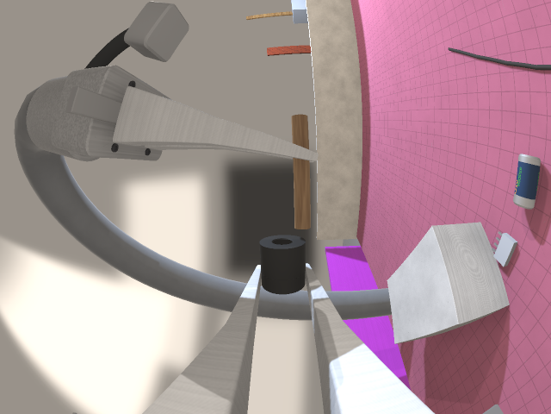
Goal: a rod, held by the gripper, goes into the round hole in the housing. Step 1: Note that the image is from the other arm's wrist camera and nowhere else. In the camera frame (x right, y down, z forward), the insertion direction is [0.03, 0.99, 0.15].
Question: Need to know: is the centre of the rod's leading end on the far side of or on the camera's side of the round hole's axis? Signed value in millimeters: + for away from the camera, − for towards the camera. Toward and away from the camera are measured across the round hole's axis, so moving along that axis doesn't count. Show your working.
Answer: Tip at (302, 227), round hole at (282, 241)
Gap along the axis ≈ 5.0 mm
Pushed straight in, it lands at (302, 236)
Its miss has a component of 4.2 px away from the camera
Scale that way ≈ 0.56 px/mm
Offset = 4.2 / 0.56 = 7.5 mm
Answer: +7.5
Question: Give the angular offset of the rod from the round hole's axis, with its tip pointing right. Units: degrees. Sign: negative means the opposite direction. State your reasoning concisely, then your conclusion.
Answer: Tip at (302, 227)
50 mm back along its center line: (300, 131)
If it were straight, that would be at (300, 131)
The difference has a component of 0.0 px left
At about 1.95 px/mm, that's 0.0 / 1.95 = 0.0 mm
Its tail end leans asin(0.0 / 50) = 0° that way
Answer: 0
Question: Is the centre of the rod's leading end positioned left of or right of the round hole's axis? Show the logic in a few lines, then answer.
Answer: Tip at (302, 227), round hole at (282, 241)
Gap along the axis ≈ 5.0 mm
Pushed straight in, it lands at (302, 236)
Its miss has a component of 20.2 px right
Scale that way ≈ 1.94 px/mm
Offset = 20.2 / 1.94 = 10.4 mm
Answer: Right
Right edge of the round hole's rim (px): (292, 241)
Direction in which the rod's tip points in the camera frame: [0.03, 0.99, 0.15]
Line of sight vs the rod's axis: 76°
